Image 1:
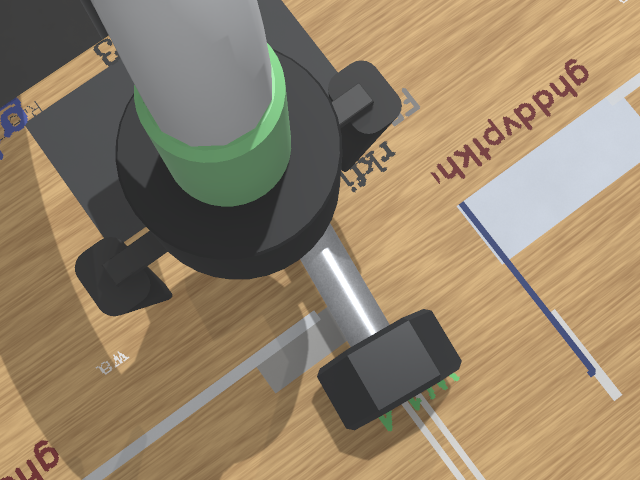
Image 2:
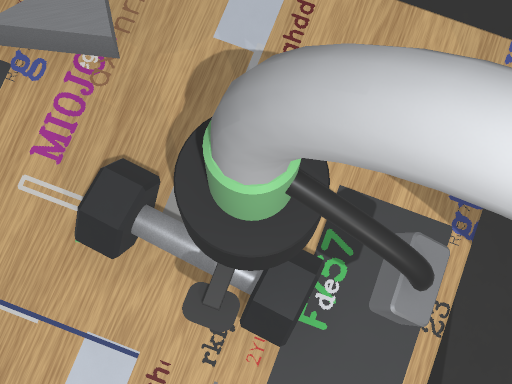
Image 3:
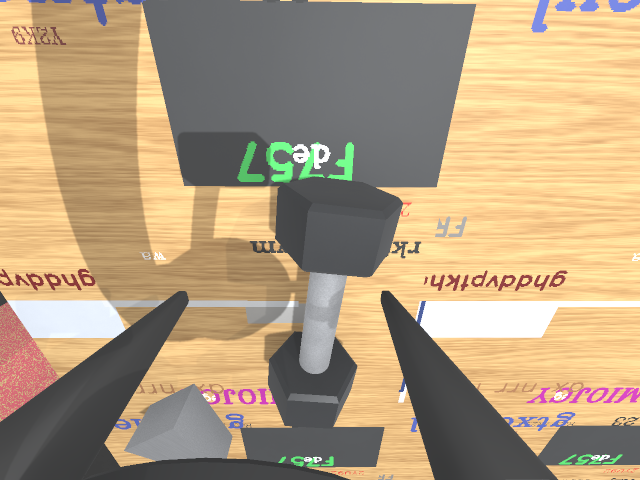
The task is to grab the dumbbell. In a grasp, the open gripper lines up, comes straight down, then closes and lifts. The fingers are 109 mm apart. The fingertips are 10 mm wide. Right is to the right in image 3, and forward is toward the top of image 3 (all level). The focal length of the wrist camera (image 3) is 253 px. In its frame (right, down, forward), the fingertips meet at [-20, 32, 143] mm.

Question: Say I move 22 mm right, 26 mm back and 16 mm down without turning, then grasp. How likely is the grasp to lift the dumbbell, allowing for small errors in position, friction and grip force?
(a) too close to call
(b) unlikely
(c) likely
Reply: b

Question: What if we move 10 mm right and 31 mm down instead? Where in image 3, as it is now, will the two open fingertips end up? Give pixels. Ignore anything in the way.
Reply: [223, 266] and [385, 266]

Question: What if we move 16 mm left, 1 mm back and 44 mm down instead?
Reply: [193, 258] and [345, 258]

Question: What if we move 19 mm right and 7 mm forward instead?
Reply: [219, 285] and [416, 284]

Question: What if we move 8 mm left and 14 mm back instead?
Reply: [180, 315] and [365, 314]
